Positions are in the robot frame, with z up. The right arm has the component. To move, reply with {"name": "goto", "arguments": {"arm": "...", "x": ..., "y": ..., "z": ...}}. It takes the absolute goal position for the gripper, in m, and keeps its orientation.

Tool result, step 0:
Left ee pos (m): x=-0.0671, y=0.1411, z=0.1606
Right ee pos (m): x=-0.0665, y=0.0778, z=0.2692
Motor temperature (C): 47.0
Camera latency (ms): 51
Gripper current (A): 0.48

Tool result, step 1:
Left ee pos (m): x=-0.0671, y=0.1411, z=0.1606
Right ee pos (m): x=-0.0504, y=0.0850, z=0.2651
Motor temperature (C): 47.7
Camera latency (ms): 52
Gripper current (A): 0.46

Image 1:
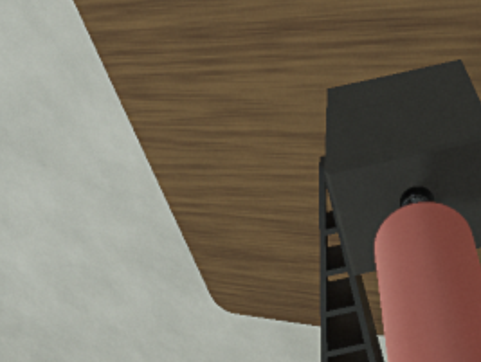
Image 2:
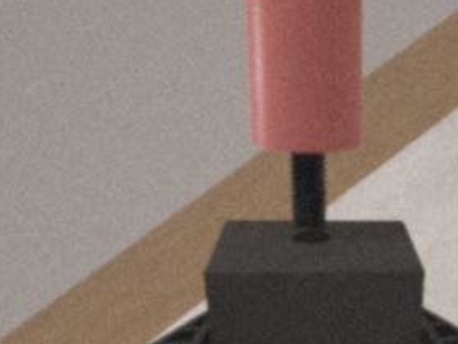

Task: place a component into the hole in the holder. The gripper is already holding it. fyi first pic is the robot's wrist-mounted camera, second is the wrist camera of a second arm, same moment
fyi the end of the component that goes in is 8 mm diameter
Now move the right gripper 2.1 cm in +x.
{"name": "goto", "arguments": {"arm": "right", "x": -0.0294, "y": 0.0850, "z": 0.2651}}
